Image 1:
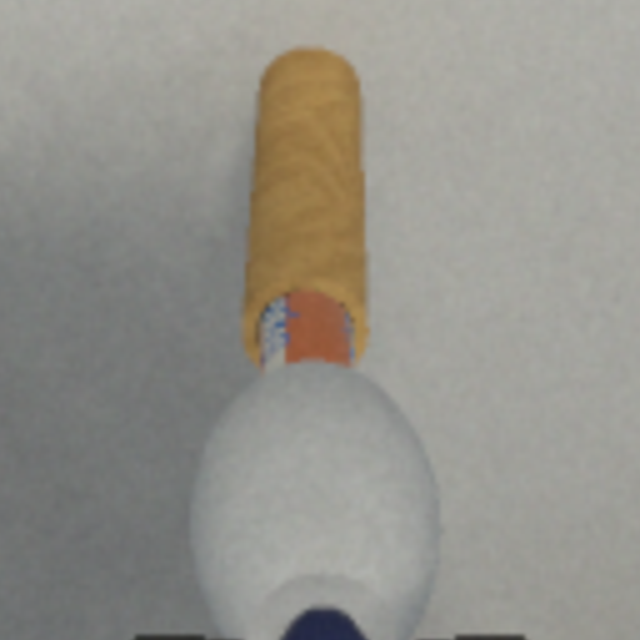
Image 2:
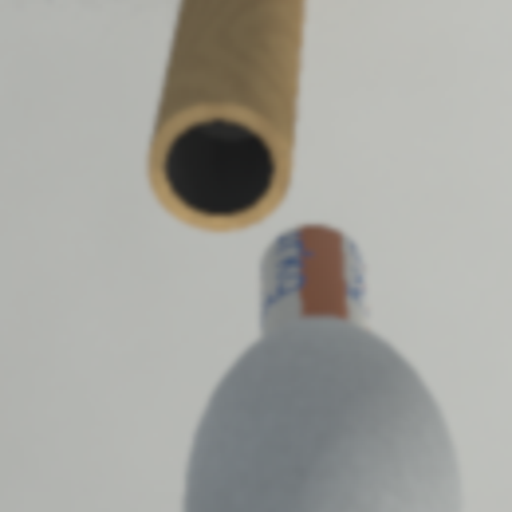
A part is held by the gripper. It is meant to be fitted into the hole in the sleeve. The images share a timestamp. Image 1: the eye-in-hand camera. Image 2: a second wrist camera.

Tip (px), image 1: [305, 329]
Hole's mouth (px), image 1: [305, 331]
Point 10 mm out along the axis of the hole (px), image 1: [303, 398]
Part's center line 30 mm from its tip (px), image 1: [317, 549]
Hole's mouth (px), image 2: [219, 168]
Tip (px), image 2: [311, 266]
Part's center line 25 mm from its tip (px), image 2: [322, 485]
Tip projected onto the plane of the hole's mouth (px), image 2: [316, 189]
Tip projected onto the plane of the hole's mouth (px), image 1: [307, 255]

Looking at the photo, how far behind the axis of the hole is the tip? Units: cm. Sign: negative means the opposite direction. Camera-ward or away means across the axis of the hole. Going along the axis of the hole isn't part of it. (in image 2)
0.12

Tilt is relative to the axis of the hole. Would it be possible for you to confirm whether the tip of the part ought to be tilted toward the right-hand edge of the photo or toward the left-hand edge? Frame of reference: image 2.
It ought to be tilted toward the right-hand edge.

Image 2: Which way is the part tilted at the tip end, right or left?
Left

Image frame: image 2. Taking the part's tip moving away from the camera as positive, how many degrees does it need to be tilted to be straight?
3°

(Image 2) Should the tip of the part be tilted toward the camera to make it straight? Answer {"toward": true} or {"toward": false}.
{"toward": false}
